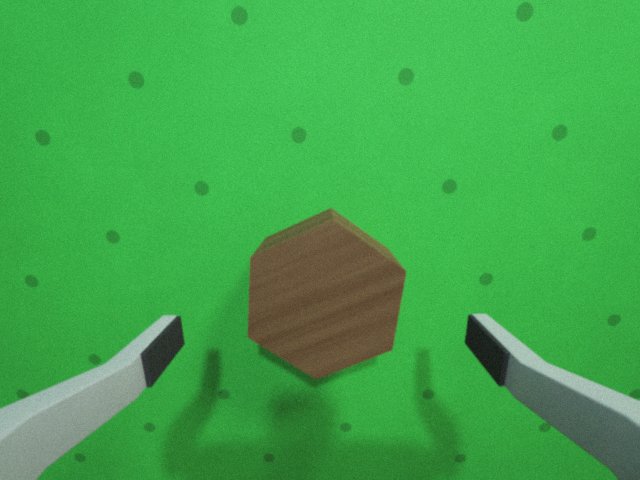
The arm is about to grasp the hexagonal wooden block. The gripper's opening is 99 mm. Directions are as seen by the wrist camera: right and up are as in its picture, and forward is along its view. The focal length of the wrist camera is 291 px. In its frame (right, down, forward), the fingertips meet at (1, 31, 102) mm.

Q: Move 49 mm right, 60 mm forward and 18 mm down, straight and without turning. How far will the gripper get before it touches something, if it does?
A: About 28 mm

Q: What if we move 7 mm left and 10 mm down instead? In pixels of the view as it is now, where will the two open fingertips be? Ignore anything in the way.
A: (164, 357) and (446, 356)

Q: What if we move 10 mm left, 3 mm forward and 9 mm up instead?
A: (158, 302) and (432, 301)

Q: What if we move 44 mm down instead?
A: (183, 454) and (465, 454)

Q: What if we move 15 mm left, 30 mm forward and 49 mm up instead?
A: (182, 200) and (400, 199)

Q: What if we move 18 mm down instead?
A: (183, 381) and (465, 380)

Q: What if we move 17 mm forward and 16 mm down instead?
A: (203, 355) and (444, 354)

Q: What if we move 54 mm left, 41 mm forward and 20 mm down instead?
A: (112, 344) and (312, 344)

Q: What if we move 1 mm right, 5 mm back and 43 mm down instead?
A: (180, 463) and (477, 464)
